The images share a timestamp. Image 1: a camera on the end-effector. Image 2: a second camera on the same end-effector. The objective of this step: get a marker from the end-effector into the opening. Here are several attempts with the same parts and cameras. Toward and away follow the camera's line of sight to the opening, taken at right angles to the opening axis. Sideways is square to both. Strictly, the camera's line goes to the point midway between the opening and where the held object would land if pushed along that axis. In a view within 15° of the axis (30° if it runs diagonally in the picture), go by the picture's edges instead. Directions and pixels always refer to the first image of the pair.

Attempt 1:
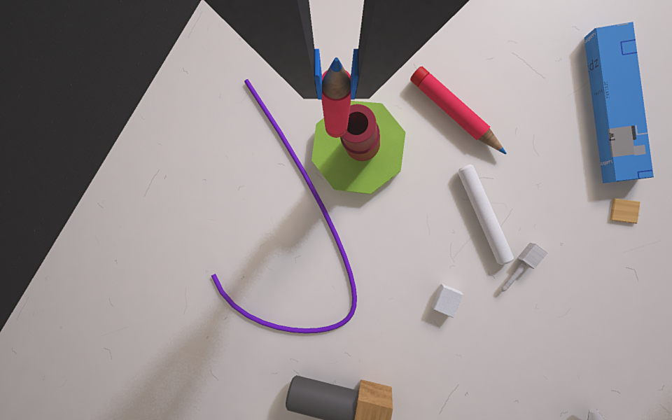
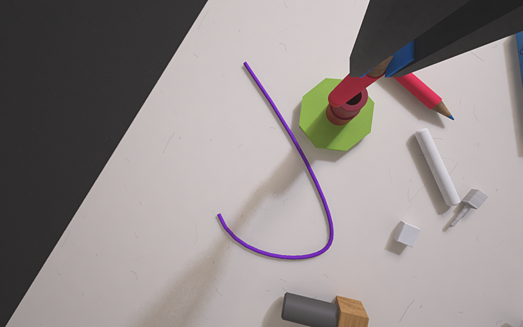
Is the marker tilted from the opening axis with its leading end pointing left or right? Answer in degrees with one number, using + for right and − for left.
-7
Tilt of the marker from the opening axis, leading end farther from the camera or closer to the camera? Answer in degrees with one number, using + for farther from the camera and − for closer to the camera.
3

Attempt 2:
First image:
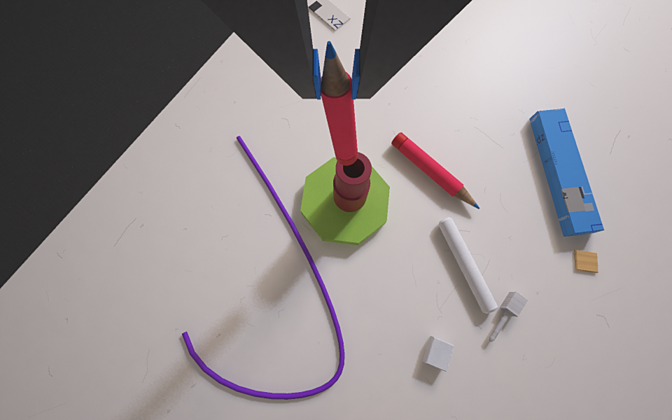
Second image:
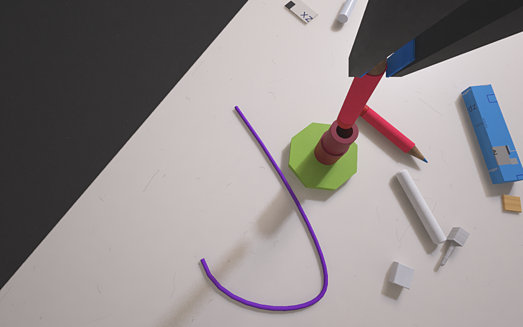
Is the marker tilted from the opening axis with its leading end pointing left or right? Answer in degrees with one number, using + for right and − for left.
5
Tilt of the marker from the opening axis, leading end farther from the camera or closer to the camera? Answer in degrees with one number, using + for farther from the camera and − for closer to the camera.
1

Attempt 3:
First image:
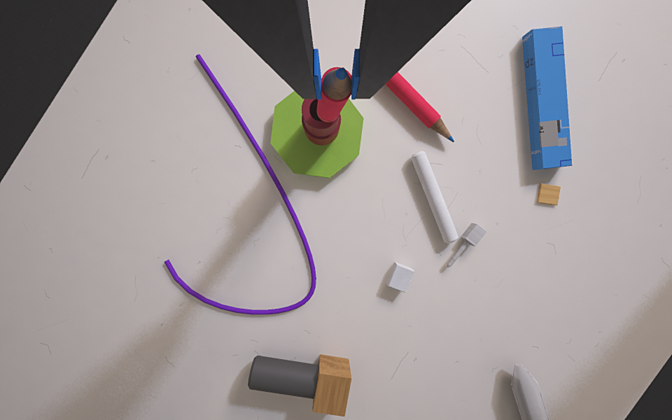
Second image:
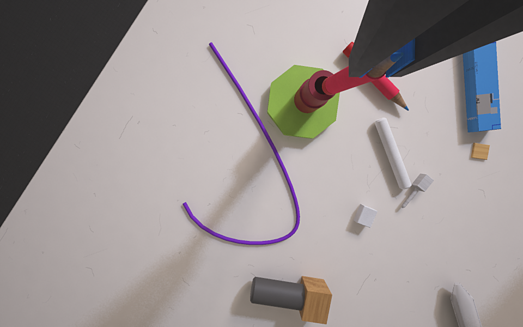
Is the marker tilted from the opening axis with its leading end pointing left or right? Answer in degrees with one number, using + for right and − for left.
-3
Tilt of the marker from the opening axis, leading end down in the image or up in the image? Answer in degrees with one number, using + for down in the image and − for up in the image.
-5

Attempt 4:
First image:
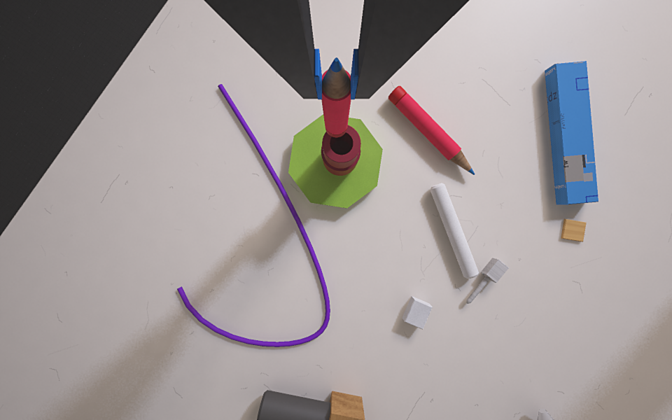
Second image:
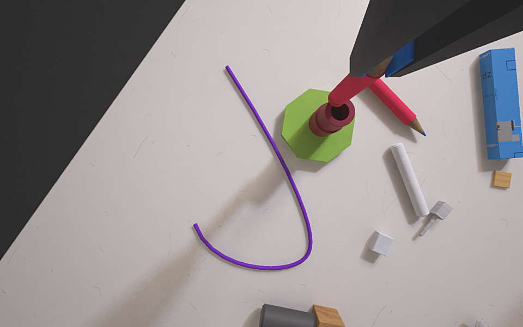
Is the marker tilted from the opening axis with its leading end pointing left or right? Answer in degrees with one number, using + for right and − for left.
0
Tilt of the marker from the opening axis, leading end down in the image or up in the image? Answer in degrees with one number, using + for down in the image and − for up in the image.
0

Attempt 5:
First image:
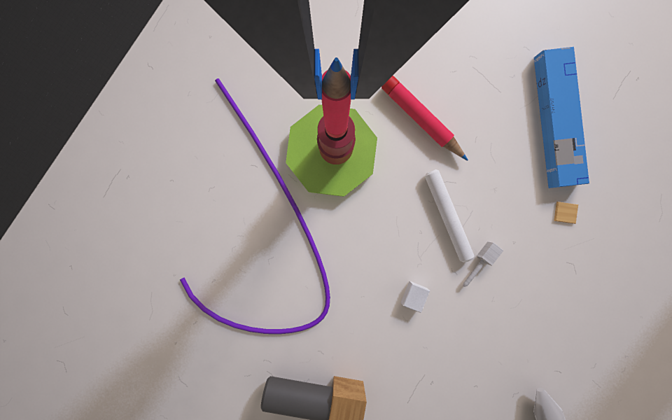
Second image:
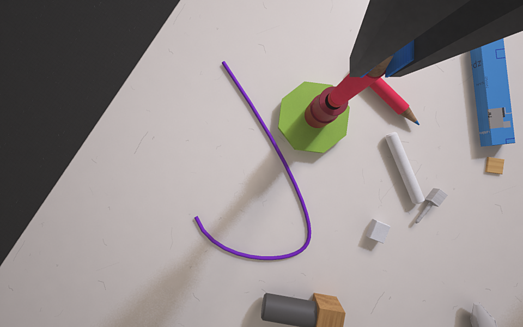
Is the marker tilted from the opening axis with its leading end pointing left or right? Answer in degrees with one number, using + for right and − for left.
0
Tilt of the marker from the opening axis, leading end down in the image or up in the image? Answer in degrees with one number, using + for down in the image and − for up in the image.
0

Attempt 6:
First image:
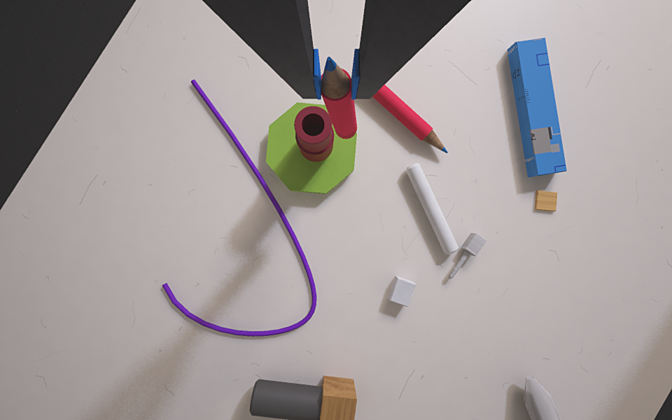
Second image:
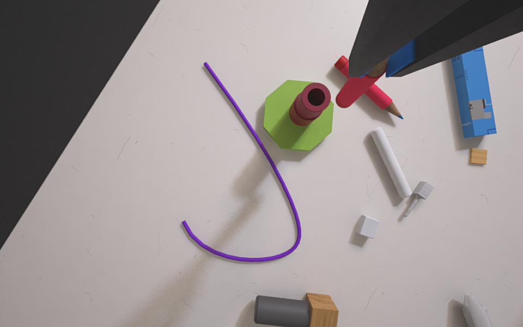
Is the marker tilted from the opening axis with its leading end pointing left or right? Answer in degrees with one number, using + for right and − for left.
7
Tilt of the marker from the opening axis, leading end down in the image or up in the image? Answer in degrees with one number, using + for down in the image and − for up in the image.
0
